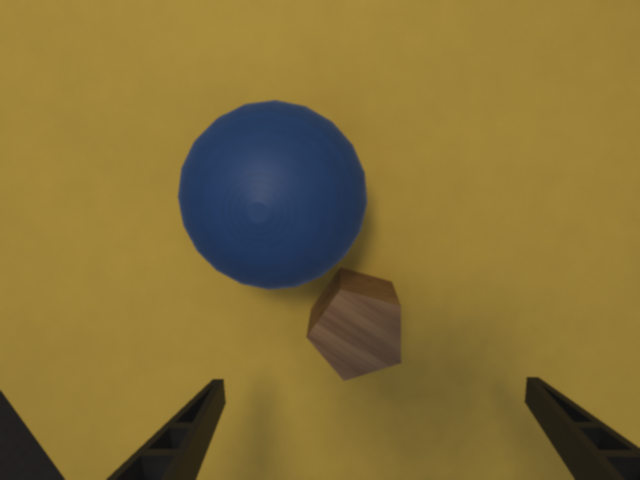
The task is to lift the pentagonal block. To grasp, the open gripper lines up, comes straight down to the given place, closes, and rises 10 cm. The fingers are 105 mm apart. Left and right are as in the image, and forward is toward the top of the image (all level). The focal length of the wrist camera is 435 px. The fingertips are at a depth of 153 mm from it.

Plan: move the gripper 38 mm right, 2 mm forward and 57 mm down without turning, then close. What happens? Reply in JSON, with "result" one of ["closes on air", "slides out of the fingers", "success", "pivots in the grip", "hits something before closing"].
{"result": "hits something before closing"}

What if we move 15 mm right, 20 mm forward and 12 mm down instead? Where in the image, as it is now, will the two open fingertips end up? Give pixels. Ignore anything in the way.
[269, 324] and [558, 321]

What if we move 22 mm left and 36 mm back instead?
[172, 475] and [455, 476]

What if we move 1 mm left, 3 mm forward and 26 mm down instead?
[238, 348] and [498, 346]

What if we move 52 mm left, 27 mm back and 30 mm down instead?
[129, 403] and [367, 402]

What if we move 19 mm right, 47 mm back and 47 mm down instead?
[293, 424] and [515, 423]

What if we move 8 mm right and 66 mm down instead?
[274, 317] and [486, 314]

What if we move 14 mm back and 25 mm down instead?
[241, 387] and [496, 386]

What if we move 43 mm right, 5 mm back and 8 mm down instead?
[343, 393] and [635, 392]
